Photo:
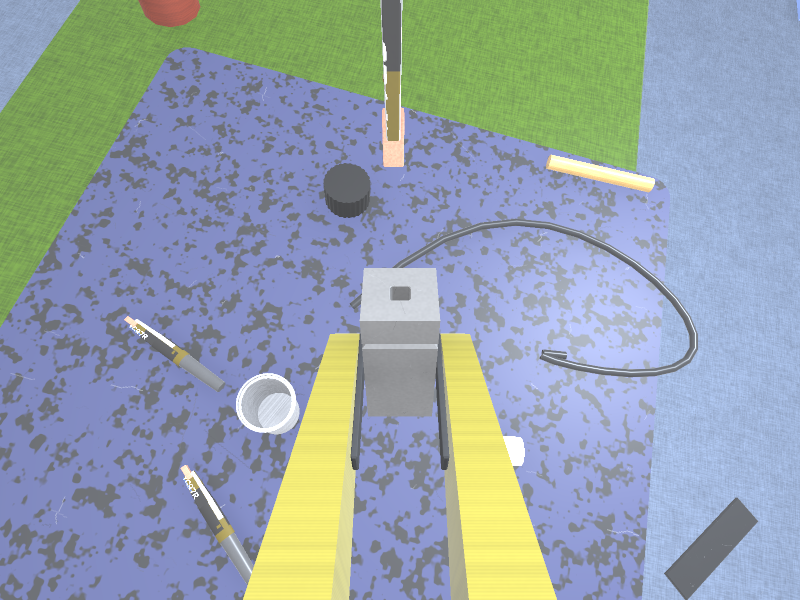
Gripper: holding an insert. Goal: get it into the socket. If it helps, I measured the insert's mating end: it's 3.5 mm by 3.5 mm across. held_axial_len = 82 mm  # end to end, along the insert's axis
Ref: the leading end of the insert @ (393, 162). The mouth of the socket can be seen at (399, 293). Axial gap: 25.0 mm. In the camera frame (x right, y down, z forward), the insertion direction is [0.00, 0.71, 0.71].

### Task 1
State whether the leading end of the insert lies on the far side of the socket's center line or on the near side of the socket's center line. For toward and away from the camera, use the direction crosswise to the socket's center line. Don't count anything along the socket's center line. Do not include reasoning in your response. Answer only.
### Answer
Far side
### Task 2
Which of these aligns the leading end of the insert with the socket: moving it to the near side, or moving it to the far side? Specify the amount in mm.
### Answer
Near side, 7 mm
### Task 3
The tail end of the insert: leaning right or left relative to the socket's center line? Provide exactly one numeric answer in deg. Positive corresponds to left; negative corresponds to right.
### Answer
0
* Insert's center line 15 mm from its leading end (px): (392, 71)
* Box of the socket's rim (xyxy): [389, 286, 410, 300]
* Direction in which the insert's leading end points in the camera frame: [0.00, 0.71, 0.71]
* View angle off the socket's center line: 46°
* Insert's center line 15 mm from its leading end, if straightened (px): (392, 71)
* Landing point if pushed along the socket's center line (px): (394, 271)
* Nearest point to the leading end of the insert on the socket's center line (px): (399, 182)
